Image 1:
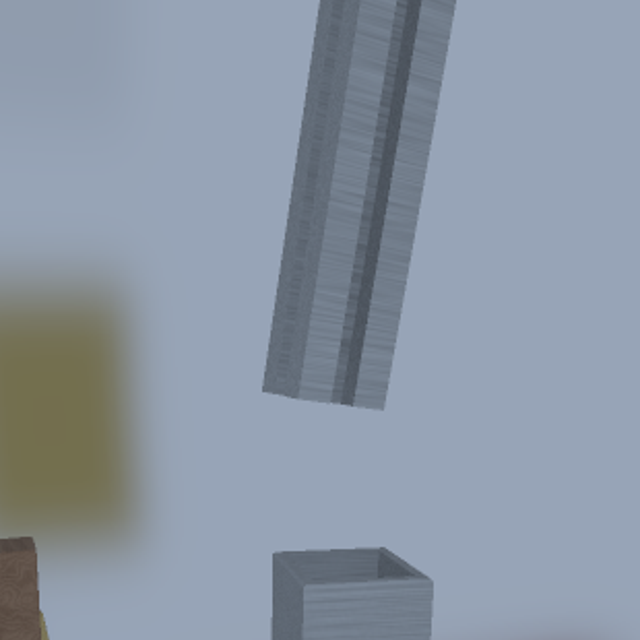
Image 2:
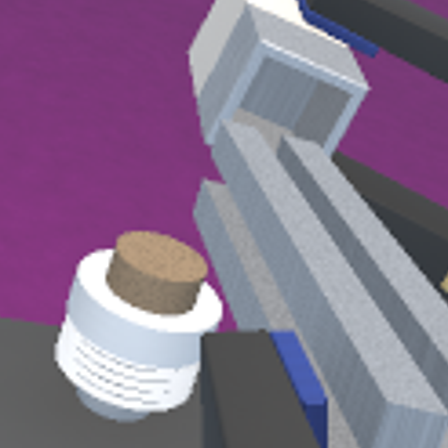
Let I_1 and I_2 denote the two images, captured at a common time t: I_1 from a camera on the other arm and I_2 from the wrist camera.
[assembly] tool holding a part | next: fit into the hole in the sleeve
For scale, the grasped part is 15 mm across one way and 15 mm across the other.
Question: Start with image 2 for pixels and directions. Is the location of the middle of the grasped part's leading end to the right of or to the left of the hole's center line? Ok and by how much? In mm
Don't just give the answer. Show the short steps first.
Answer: Tip at [255, 178], hole at [286, 116]
Gap along the axis ≈ 25.8 mm
Pushed straight in, it lands at [239, 115]
Its miss has a component of 45.6 px to the left
Scale that way ≈ 6.06 px/mm
Offset = 45.6 / 6.06 = 7.5 mm
Answer: 7.5 mm left

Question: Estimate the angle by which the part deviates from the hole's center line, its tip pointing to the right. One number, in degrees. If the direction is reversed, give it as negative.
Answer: -6

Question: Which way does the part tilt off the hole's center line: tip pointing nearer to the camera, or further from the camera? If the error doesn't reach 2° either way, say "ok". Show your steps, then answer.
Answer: If it were straight, the part would be seen about 25° from end-on
It's seen about 19° from end-on
Its back end leans 25 - 19 = 6° nearer to the camera, so its tip points further from the camera
Answer: Further

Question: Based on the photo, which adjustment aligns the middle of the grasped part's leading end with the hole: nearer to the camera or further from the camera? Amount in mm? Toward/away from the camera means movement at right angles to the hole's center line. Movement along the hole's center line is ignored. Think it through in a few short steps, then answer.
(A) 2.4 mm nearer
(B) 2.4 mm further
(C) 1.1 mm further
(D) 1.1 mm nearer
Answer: Image 2: tip at [255, 178], hole at [286, 116]
Image 1: tip at [320, 400], hole at [348, 564]
Let g be the gap along the axis, d the offset away from image 2's camera, and s the offset to the right in image 2
s ≈ -7.5 mm
In image 2 it looks 7.3 mm out along the axis: 0.38 g + 0.92 d + 0.04 s = 7.3
In image 1 it looks 26.5 mm out along the axis: 0.97 g - 0.23 d - 0.13 s = 26.5
Solving: g = 25.8 mm, d = -2.4 mm
Answer: B

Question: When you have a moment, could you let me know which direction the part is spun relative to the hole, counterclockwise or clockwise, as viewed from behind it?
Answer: Counterclockwise
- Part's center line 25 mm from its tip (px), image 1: [346, 242]
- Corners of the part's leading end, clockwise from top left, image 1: [261, 391], [340, 402], [383, 410], [297, 399]
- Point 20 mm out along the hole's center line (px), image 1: [352, 441]
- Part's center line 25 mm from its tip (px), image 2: [287, 233]
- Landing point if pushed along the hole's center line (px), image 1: [317, 554]
